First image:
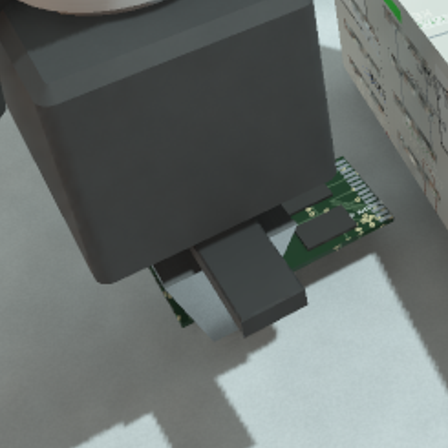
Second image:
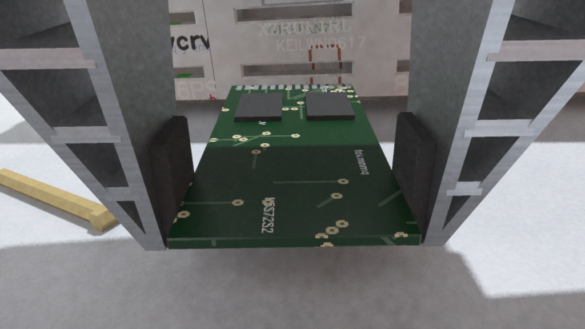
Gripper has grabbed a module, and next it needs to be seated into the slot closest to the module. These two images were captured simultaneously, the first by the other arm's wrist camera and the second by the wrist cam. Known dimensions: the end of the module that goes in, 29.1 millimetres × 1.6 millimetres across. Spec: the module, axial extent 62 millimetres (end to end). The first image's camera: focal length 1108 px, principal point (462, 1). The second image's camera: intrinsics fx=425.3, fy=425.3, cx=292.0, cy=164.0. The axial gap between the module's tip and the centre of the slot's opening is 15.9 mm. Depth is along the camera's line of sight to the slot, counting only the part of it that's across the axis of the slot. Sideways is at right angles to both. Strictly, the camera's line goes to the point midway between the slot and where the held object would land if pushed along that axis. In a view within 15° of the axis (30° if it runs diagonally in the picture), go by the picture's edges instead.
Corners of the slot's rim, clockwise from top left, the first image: (397, 131), (439, 195), (439, 203), (398, 139)
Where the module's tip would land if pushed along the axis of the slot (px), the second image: (300, 71)
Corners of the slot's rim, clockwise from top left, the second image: (242, 66), (352, 62), (352, 73), (243, 77)
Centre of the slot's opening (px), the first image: (418, 166)
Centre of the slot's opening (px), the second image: (296, 69)
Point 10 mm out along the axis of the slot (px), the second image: (290, 79)
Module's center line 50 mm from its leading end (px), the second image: (293, 190)

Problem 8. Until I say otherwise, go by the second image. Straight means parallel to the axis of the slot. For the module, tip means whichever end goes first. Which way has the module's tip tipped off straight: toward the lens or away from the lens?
Away from the lens, by 4°.

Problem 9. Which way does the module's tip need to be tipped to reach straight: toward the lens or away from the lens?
Toward the lens, by 4°.

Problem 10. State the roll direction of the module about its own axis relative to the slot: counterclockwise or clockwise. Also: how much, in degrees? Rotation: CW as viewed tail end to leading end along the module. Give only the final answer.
Clockwise, 3°

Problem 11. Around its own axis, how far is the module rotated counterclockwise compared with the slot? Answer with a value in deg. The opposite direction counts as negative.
-3
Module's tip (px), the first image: (368, 187)
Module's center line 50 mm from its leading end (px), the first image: (203, 267)

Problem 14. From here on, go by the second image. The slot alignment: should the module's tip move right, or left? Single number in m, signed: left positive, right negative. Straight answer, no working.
0.0011

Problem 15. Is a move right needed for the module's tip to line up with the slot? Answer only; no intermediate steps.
No
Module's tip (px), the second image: (291, 87)

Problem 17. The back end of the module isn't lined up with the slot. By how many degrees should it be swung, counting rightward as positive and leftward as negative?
-8°

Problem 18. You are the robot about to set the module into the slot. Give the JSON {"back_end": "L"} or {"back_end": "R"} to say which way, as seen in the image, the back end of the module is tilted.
{"back_end": "R"}
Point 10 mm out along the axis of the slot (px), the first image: (385, 177)
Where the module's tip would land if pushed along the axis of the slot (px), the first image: (419, 169)

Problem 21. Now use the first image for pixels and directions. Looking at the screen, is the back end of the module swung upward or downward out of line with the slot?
downward

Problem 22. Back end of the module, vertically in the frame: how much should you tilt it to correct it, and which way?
7°, up
